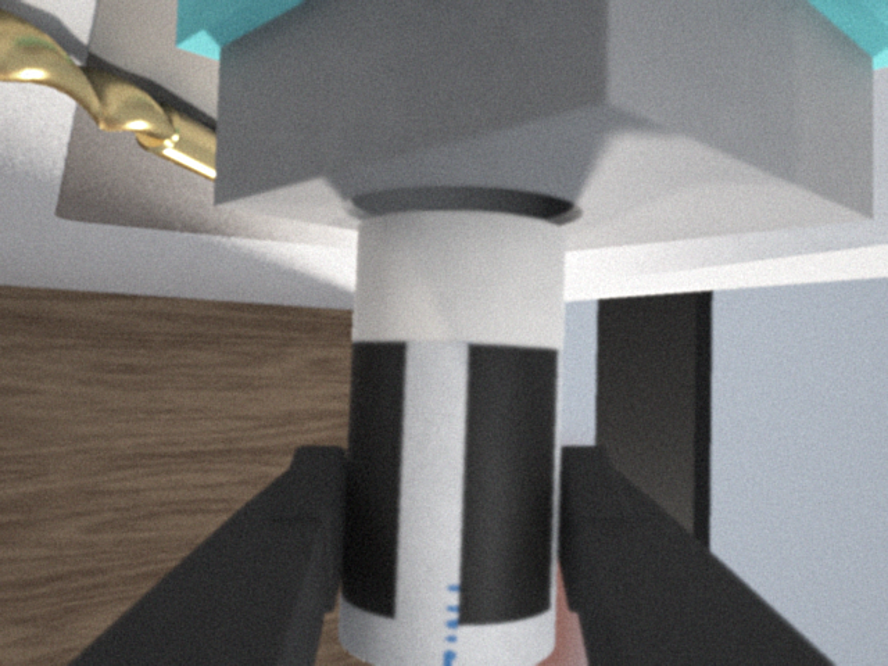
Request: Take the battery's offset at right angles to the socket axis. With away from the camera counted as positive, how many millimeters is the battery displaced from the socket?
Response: 4.1 mm

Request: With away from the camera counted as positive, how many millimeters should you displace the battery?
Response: -4.1 mm

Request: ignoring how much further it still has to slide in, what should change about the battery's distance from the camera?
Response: make it closer
